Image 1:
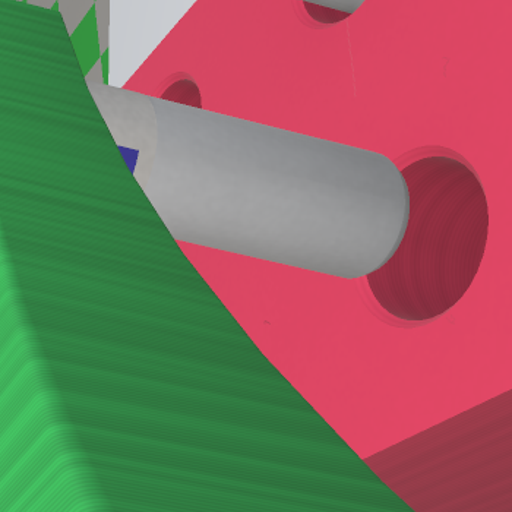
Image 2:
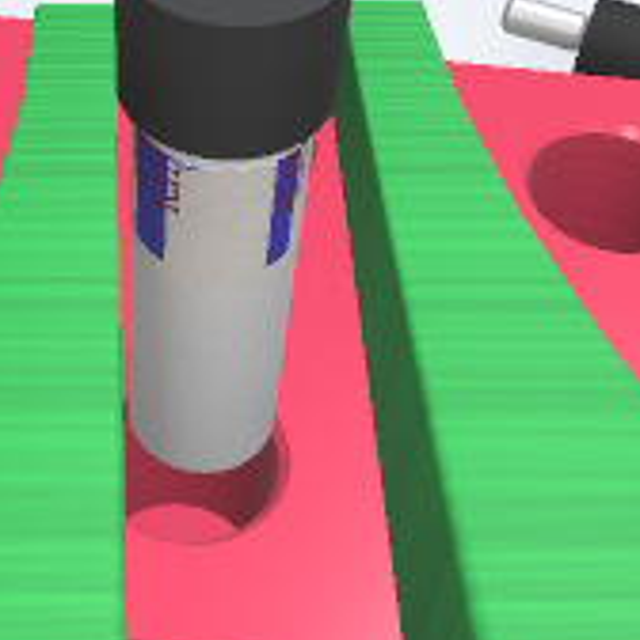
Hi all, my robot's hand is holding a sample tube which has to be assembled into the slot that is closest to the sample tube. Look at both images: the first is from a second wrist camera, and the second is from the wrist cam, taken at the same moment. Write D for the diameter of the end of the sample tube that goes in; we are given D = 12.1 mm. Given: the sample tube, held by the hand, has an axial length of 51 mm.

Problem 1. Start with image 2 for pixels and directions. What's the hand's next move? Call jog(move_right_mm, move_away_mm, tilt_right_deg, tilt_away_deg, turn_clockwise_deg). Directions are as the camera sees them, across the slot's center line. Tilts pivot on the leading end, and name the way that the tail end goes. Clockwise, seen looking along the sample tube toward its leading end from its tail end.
jog(-0.8, -0.2, 0, 0, 0)
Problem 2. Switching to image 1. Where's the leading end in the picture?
[367, 217]
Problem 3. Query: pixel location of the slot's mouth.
[414, 235]
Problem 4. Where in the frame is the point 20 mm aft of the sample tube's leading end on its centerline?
[173, 170]
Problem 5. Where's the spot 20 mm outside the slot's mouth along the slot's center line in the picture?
[224, 190]
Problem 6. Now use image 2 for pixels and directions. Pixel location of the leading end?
[199, 415]
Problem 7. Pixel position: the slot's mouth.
[187, 452]
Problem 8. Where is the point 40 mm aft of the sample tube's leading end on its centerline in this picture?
[225, 78]
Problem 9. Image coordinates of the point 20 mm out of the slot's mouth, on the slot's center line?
[196, 313]
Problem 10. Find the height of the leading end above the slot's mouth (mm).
5.7 mm
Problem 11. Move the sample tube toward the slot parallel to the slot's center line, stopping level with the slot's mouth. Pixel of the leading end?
[197, 451]
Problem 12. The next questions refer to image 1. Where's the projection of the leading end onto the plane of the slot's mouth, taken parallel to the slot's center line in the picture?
[419, 229]
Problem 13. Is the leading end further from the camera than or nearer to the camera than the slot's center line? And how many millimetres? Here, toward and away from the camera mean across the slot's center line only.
Nearer, 0.5 mm
